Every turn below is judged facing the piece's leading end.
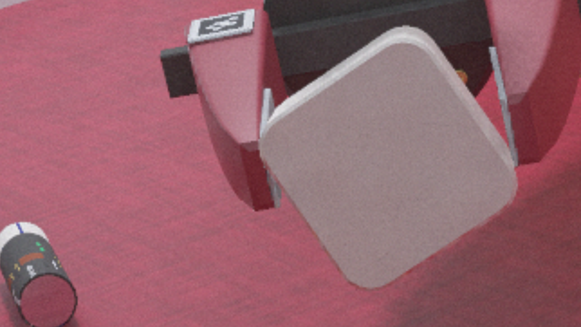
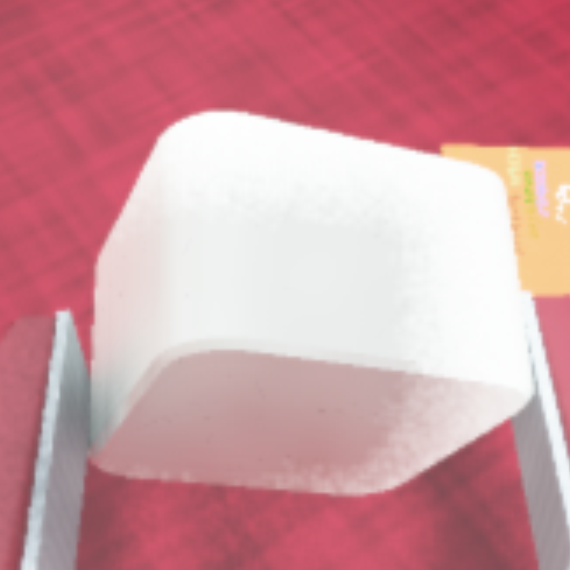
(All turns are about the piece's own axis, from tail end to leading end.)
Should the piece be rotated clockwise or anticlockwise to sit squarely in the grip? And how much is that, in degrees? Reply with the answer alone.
24 degrees clockwise
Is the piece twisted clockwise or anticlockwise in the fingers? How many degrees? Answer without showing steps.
24 degrees anticlockwise
